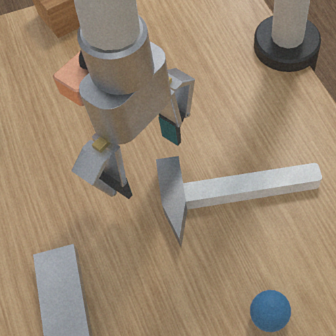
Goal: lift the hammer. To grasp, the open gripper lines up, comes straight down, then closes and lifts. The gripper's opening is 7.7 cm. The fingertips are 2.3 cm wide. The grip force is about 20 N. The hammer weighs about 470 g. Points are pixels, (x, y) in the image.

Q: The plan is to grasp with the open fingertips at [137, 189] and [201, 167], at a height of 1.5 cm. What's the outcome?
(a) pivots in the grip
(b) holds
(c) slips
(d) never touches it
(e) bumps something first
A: b
